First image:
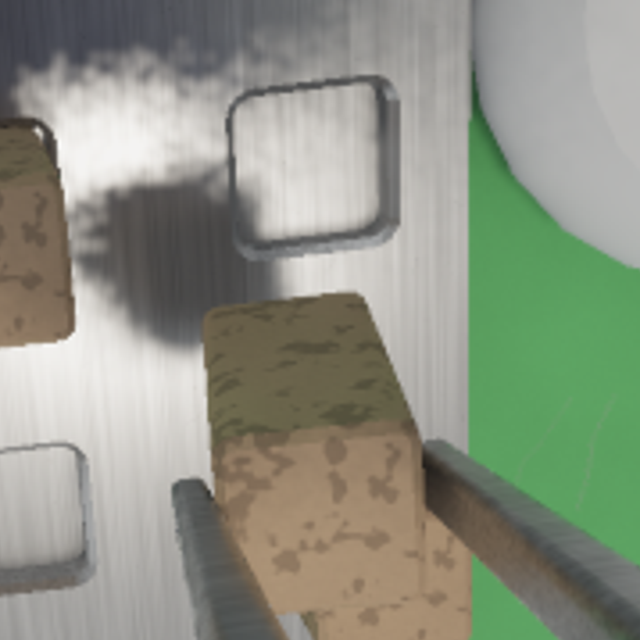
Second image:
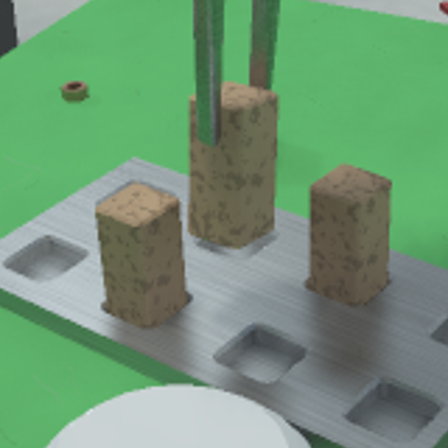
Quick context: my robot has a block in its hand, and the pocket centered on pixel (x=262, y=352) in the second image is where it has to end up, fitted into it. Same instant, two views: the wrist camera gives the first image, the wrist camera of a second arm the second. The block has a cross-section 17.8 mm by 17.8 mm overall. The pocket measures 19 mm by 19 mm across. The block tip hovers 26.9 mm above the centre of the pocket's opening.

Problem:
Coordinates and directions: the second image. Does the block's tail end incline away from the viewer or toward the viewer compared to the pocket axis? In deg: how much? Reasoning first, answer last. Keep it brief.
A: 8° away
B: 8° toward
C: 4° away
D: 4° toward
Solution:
Tip at [231, 233]
30 mm back along its center line: [233, 128]
If it were straight, that would be at [226, 135]
The difference has a component of 7.4 px away from the viewer
At about 1.75 px/mm, that's 7.4 / 1.75 = 4.2 mm
Its tail end leans asin(4.2 / 30) = 8° that way, so its tip points toward the viewer
Final answer: A
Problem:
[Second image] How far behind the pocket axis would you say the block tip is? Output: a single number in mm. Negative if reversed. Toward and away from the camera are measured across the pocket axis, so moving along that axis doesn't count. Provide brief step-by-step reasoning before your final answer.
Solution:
The second image: tip at [231, 233], pocket at [262, 352]
The first image: tip at [288, 372], pocket at [314, 170]
Let g be the gap along the axis, d the offset away from the second image's camera, and s the offset to the right in the second image
s ≈ -7.1 mm
In the second image it looks 32.5 mm out along the axis: 0.79 g + 0.61 d + 0.01 s = 32.5
In the first image it looks 19.5 mm across the axis (down is positive): 0.98 d - 0.22 s = 19.5
Solving: g = 27.1 mm, d = 18.3 mm
Final answer: 18.3
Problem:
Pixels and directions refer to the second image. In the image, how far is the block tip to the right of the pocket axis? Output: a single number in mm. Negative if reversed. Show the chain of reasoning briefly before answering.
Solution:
Tip at [231, 233], pocket at [262, 352]
Gap along the axis ≈ 26.9 mm
Pushed straight in, it lands at [235, 313]
Its miss has a component of 25.6 px to the left
Scale that way ≈ 3.6 px/mm
Offset = 25.6 / 3.6 = 7.1 mm
Final answer: -7.1
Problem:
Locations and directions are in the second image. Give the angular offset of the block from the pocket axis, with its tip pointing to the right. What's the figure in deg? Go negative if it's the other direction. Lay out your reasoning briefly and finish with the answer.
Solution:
Tip at [231, 233]
30 mm back along its center line: [233, 128]
If it were straight, that would be at [226, 135]
The difference has a component of 6.6 px to the right
At about 3.86 px/mm, that's 6.6 / 3.86 = 1.7 mm
Its tail end leans asin(1.7 / 30) = 3° that way, so its tip points to the left
Final answer: -3
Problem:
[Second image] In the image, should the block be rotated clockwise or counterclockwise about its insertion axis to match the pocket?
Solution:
clockwise
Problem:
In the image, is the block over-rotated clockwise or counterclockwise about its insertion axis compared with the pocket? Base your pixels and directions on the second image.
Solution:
counterclockwise
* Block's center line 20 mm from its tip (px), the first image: [303, 440]
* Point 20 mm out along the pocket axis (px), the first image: [356, 197]
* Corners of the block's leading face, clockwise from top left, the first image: [209, 313], [356, 295], [365, 430], [223, 446]
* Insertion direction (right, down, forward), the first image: [-0.03, -0.37, 0.93]
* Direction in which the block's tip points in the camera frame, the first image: [0.11, -0.42, 0.90]
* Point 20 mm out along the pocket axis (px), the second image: [260, 291]
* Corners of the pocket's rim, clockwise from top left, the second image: [213, 357], [255, 323], [311, 346], [269, 382]
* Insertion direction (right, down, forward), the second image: [-0.02, 0.76, 0.65]
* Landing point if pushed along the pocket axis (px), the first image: [242, 314]
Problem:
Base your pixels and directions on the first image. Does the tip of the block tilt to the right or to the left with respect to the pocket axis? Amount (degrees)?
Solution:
8° right
